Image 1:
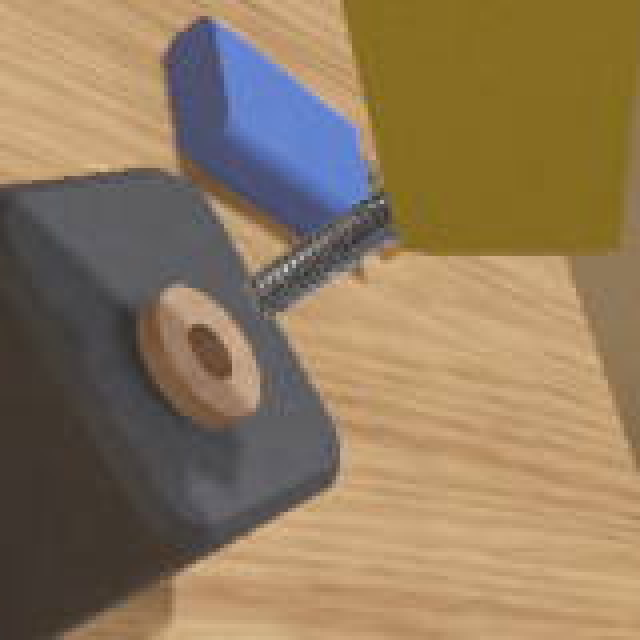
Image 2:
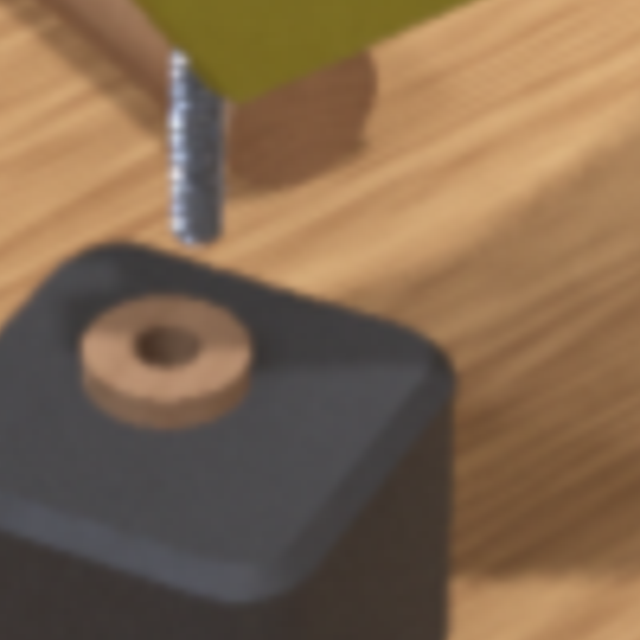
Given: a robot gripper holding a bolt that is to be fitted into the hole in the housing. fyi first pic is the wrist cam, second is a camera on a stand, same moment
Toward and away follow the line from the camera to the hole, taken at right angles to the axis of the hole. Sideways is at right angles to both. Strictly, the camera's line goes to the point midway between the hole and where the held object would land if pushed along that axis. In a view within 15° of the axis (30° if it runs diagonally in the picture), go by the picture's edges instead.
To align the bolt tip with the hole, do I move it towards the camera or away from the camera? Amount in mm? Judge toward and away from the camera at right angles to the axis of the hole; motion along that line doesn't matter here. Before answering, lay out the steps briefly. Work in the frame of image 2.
Image 2: tip at (198, 232), hole at (167, 347)
Image 1: tip at (259, 298), hole at (210, 351)
Let g be the gap along the axis, d the offset away from image 2's camera, and s the offset to the right in image 2
s ≈ 2.2 mm
In image 2 it looks 8.2 mm out along the axis: 0.8 g + 0.6 d = 8.2
In image 1 it looks 5.9 mm out along the axis: 0.85 g - 0.5 d - 0.18 s = 5.9
Solving: g = 8.7 mm, d = 2.1 mm
Final answer: 2.1 mm towards
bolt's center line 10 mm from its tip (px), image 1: (349, 239)
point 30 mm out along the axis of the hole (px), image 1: (480, 176)
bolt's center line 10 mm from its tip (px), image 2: (198, 118)
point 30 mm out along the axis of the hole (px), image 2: (167, 2)
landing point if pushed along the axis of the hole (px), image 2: (197, 330)
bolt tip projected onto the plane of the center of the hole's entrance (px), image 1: (187, 346)
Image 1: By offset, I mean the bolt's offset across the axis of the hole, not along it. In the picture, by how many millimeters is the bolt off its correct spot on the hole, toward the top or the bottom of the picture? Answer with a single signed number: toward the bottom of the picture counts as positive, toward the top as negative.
-1.4 mm
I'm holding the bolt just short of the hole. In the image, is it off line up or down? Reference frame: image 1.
up
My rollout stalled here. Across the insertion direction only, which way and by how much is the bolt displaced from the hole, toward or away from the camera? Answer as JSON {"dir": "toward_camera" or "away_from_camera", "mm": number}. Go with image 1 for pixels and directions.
{"dir": "toward_camera", "mm": 2.7}
